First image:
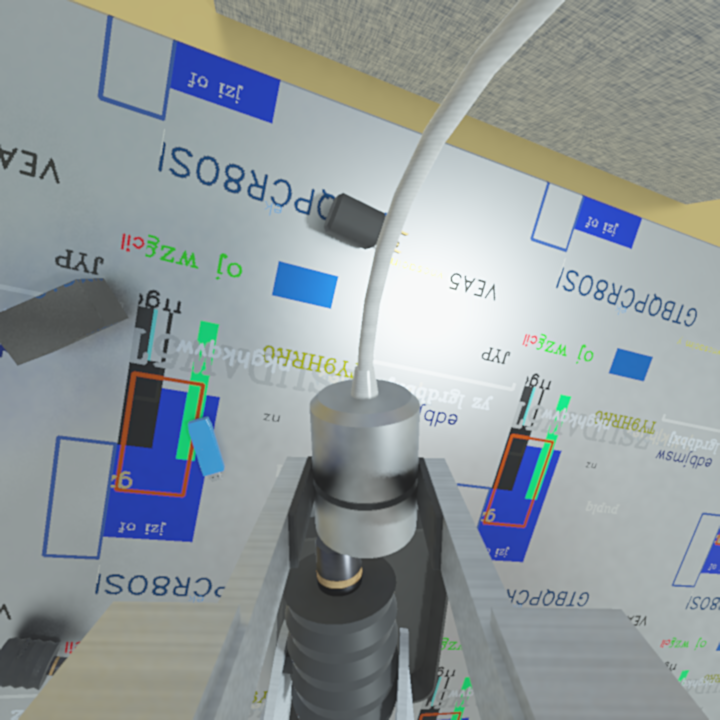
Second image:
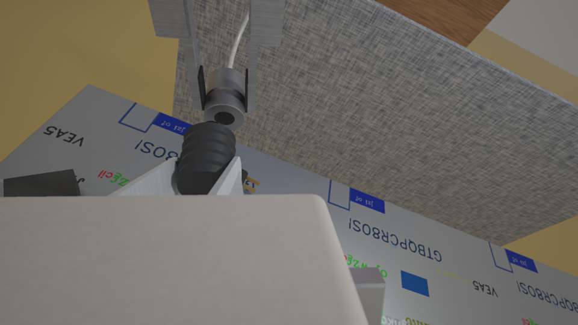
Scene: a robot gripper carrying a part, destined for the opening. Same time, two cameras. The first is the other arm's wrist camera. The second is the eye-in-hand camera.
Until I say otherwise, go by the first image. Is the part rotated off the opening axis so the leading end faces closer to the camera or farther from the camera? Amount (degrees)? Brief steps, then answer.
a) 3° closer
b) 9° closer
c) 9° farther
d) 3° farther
Leading end at [337, 539]
30 mm back along its center line: [343, 647]
If it were straight, that would be at [340, 631]
The difference has a component of 17.8 px closer to the camera
At about 3.71 px/mm, that's 17.8 / 3.71 = 4.8 mm
Its rear end leans asin(4.8 / 30) = 9° that way, so its leading end points farther from the camera
=> c
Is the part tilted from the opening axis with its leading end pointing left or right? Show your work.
Leading end at [337, 539]
30 mm back along its center line: [343, 647]
If it were straight, that would be at [340, 631]
The difference has a component of 3.1 px right
At about 3.82 px/mm, that's 3.1 / 3.82 = 0.8 mm
Its rear end leans asin(0.8 / 30) = 2° that way, so its leading end points left
=> Left
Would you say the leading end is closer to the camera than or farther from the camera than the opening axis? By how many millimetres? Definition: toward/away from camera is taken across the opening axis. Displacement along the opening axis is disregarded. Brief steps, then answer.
The first image: leading end at [337, 539], opening at [365, 520]
The second image: leading end at [211, 127], opening at [224, 118]
Let g be the gap along the axis, d the offset away from the first image's camera, and s the offset to the right in the first image
s ≈ -6.9 mm
In the first image it looks 4.2 mm out along the axis: 0.77 g - 0.63 d - 0.03 s = 4.2
In the second image it looks 6.0 mm out along the axis: 0.76 g + 0.65 d - 0.04 s = 6.0
Solving: g = 6.3 mm, d = 1.4 mm
=> 1.4 mm farther
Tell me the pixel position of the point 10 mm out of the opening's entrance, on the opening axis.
[366, 554]
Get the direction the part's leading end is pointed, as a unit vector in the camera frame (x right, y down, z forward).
[-0.04, -0.99, -0.14]
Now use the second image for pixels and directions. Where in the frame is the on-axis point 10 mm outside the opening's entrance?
[223, 132]
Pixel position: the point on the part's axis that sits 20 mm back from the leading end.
[209, 152]
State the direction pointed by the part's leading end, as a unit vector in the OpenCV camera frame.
[-0.11, -0.75, 0.66]
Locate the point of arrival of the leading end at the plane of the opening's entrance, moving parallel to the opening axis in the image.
[212, 119]
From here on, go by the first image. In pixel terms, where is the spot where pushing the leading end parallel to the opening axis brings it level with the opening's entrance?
[336, 517]
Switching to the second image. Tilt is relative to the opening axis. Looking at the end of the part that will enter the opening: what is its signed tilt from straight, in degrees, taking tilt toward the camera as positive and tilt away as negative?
-9°
